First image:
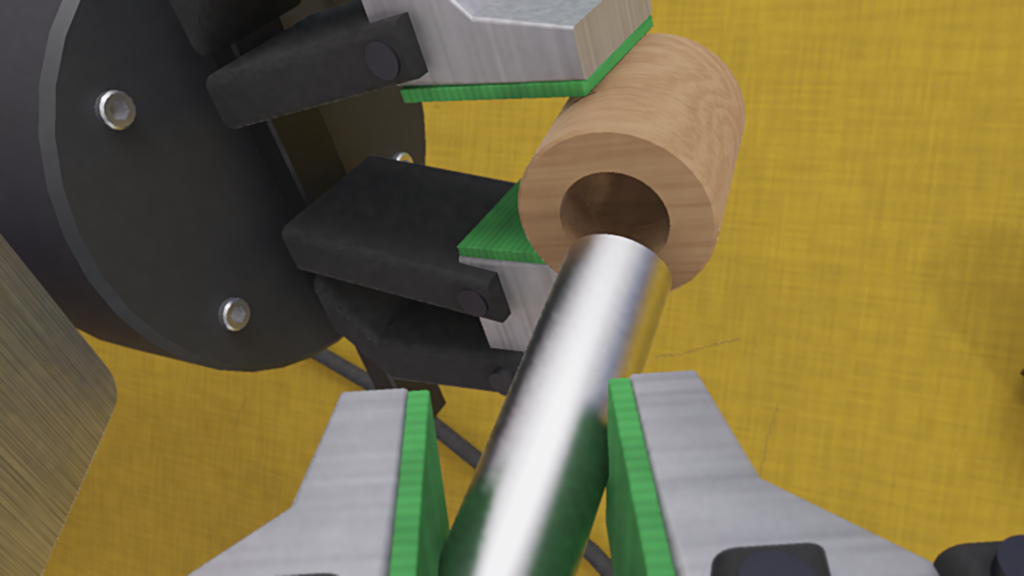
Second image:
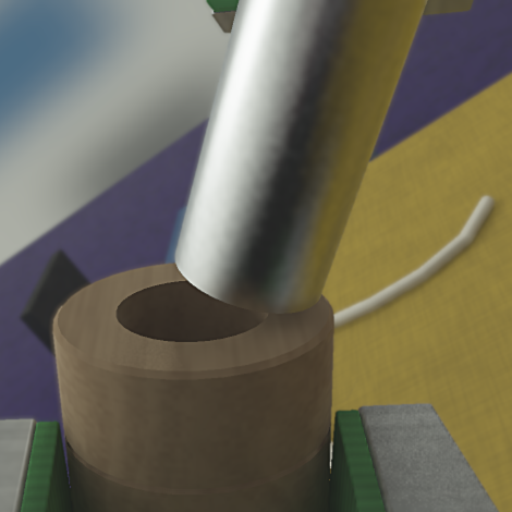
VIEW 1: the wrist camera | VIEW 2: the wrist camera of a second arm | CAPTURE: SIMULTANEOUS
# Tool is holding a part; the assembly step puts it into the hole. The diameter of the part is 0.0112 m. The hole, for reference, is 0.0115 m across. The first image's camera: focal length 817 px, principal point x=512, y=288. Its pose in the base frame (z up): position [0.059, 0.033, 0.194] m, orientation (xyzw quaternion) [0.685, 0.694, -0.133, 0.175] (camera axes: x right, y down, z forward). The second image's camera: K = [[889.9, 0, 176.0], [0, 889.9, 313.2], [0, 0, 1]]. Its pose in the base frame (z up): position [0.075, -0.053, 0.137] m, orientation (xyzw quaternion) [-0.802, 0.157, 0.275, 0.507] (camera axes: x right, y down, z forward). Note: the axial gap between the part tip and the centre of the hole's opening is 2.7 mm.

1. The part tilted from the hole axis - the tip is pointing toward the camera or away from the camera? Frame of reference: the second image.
Away
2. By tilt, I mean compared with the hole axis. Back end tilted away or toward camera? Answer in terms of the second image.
toward
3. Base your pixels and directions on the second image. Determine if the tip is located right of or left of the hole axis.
Right
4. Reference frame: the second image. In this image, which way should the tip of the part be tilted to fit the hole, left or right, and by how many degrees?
Right, 15.5 degrees
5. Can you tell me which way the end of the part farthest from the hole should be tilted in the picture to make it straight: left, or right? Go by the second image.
Left
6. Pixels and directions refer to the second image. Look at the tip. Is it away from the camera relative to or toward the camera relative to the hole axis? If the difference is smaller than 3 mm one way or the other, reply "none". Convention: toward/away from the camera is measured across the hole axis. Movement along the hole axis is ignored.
none
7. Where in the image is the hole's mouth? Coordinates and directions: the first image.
x=613, y=220
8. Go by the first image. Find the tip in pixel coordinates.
x=618, y=269
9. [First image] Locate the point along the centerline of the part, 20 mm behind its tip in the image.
x=553, y=443
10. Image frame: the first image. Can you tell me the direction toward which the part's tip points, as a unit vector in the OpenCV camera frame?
[0.36, -0.79, 0.50]
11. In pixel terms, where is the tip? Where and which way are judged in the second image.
x=248, y=271
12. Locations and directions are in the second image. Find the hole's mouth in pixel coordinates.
x=192, y=308
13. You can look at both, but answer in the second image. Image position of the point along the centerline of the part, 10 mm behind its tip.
x=287, y=145
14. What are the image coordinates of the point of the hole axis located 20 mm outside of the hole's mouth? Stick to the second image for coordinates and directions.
x=181, y=29
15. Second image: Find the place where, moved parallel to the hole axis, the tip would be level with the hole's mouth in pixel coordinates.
x=248, y=305
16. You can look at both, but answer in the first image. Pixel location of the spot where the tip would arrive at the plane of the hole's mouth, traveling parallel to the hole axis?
x=624, y=254
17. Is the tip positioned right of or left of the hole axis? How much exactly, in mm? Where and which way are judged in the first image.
2.3 mm right
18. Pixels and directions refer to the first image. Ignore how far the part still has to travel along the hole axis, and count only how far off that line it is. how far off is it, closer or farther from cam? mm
farther, 3.6 mm
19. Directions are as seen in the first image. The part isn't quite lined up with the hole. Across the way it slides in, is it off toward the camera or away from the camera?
away
